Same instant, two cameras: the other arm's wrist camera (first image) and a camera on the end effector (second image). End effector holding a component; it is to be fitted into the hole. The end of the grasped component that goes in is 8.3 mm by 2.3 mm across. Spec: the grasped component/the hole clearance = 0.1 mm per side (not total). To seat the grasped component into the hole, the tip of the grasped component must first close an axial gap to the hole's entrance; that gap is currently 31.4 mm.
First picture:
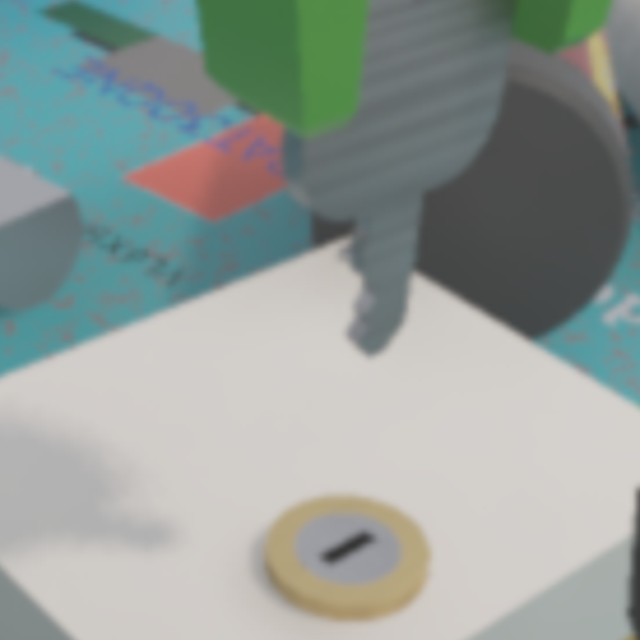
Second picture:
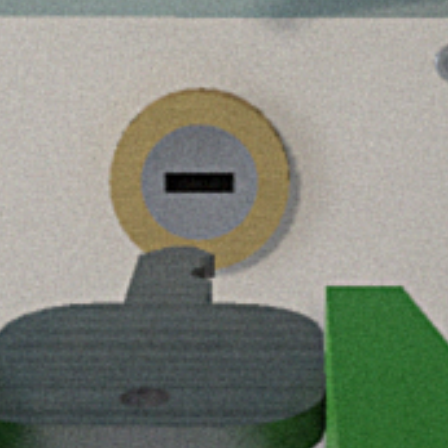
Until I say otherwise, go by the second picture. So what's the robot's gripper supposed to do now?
It's lined up and straight, so guide it straight in.
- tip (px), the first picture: [370, 350]
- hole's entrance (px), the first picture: [348, 547]
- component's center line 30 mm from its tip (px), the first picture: [399, 97]
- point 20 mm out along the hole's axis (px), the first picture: [361, 428]
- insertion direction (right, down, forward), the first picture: [-0.04, 0.70, 0.71]
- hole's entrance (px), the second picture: [199, 182]
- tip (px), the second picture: [182, 257]
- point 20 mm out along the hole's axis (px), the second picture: [189, 227]
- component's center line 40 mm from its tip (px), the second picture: [147, 409]
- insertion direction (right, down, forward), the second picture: [-0.01, -0.01, 1.00]
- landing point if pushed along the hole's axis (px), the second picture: [199, 181]
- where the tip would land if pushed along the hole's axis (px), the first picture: [348, 548]
